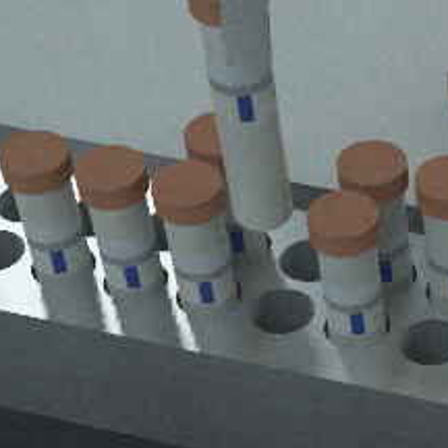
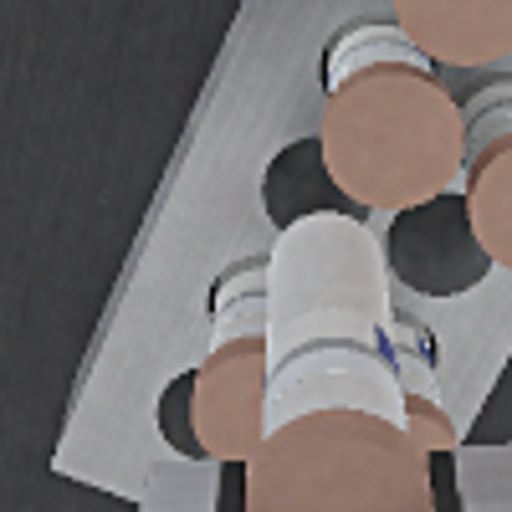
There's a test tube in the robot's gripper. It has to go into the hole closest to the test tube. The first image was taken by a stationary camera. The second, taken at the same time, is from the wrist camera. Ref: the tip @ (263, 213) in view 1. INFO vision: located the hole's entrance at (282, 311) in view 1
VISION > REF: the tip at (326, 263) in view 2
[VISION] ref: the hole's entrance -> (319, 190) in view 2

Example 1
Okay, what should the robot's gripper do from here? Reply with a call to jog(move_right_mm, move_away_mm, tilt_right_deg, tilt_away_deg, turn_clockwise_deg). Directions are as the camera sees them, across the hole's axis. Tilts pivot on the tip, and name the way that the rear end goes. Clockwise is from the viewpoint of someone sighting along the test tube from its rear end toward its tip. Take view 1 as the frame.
jog(0.6, -0.6, 0, 0, 0)
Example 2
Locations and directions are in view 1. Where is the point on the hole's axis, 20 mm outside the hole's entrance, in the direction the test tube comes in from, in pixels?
(273, 255)
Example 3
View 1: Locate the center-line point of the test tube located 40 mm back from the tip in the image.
(242, 88)
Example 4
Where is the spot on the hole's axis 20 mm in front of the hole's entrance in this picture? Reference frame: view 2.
(320, 233)
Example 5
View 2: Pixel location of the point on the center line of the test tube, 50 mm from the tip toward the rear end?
(334, 427)
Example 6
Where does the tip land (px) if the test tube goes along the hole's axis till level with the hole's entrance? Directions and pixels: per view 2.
(322, 186)
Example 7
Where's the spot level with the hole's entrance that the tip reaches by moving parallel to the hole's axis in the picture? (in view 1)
(279, 309)
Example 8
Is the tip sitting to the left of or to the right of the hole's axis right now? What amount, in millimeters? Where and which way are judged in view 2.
Right, 1 mm
